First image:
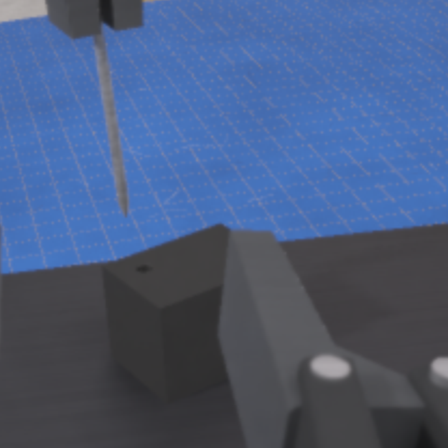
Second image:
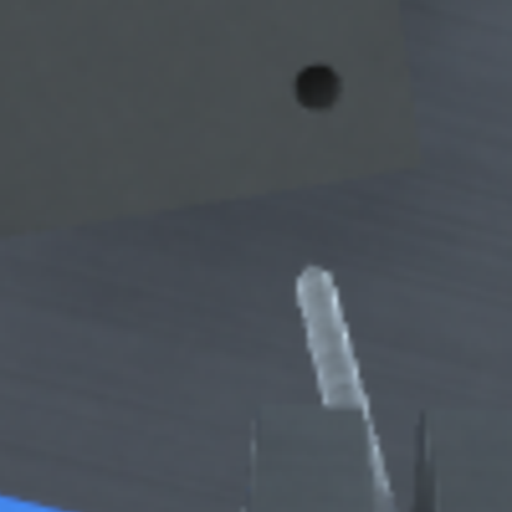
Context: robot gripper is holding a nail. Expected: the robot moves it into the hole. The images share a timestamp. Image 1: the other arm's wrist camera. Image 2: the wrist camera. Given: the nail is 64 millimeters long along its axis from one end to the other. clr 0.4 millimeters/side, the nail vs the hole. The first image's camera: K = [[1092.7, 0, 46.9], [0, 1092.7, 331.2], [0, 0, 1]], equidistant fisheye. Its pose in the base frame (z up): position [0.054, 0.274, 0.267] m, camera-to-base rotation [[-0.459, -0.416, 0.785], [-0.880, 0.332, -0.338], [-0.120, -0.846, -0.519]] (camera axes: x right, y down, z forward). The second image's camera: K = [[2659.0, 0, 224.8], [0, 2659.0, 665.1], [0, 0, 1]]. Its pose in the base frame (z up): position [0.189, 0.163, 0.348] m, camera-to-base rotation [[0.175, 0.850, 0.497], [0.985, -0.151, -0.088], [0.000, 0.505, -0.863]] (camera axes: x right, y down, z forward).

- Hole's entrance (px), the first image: (144, 267)
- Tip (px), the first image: (125, 217)
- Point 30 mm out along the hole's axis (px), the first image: (134, 154)
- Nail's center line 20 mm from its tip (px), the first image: (115, 145)
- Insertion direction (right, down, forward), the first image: [0.12, 0.85, 0.52]
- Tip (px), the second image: (310, 267)
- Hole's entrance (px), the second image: (316, 89)
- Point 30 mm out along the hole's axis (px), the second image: (329, 224)
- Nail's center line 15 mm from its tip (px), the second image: (327, 335)
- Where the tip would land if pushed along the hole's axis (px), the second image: (307, 228)
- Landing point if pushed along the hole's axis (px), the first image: (128, 247)

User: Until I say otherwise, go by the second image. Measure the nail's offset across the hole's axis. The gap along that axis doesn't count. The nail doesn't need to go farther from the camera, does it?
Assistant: No, it doesn't.

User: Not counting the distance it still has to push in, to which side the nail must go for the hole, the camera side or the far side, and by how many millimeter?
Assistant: To the camera side, 12 mm.

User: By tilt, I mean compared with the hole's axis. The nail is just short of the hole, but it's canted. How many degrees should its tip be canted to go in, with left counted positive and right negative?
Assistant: -3.5°

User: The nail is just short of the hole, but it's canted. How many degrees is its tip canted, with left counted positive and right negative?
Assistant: +3.5°

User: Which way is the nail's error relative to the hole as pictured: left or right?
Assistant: Left
